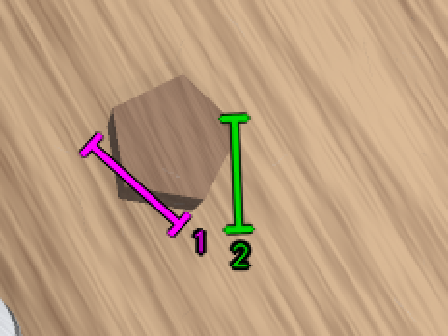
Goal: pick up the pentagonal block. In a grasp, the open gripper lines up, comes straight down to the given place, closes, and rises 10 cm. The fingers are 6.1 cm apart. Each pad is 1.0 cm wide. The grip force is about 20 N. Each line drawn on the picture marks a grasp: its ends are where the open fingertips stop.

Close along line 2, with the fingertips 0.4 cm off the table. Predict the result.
It slips out as the fingers close.
